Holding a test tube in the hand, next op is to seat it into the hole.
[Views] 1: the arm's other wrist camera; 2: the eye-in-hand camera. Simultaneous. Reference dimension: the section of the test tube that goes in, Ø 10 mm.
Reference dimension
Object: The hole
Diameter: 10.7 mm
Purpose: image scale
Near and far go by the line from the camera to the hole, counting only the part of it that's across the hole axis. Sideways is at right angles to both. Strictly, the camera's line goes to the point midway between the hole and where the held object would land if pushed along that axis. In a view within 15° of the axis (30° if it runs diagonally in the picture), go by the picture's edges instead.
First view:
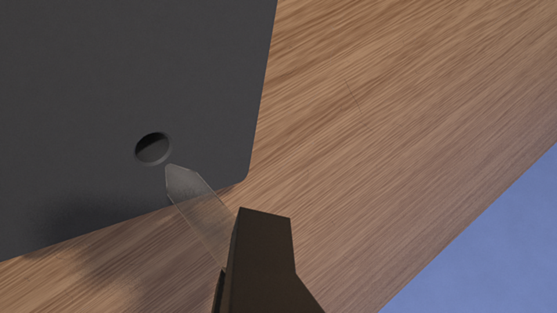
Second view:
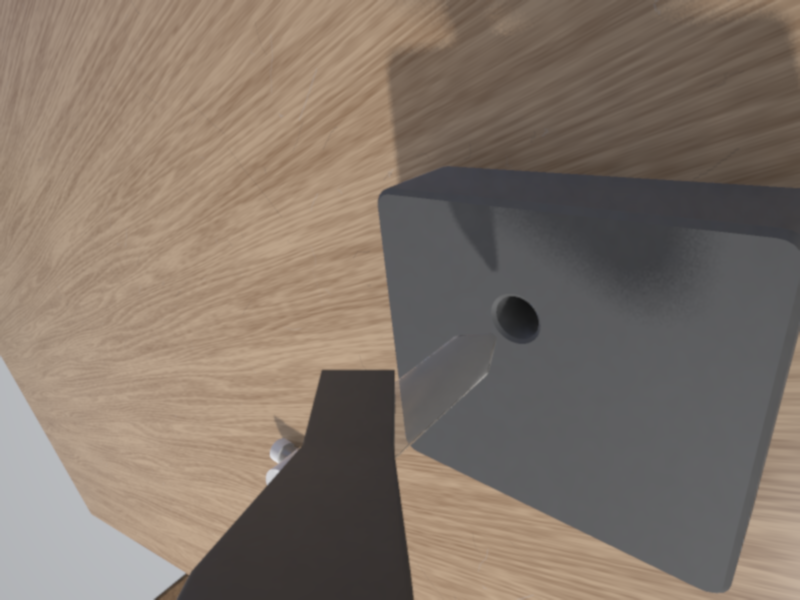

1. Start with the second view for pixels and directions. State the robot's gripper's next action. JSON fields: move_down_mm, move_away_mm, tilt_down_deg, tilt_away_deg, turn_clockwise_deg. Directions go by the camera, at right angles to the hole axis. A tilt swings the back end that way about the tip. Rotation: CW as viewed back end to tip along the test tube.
{"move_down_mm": 0.2, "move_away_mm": -0.1, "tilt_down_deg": 0, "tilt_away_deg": 0, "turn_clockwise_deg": 0}
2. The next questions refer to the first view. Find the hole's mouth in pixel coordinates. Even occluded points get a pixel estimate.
(153, 149)
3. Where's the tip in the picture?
(169, 167)
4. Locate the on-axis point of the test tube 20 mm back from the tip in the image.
(203, 210)
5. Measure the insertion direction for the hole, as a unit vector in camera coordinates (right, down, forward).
[-0.61, -0.54, 0.58]
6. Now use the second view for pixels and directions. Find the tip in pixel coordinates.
(491, 337)
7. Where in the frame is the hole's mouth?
(515, 319)
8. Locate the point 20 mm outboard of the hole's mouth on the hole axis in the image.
(465, 360)
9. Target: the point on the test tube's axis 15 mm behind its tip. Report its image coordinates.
(451, 371)
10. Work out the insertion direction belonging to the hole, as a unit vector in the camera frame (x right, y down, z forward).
[0.64, -0.39, 0.67]
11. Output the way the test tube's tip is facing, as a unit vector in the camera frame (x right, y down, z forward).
[0.64, -0.39, 0.67]
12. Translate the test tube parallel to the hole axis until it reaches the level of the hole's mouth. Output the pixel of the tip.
(514, 318)
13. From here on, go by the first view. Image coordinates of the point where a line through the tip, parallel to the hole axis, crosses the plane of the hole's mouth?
(154, 149)
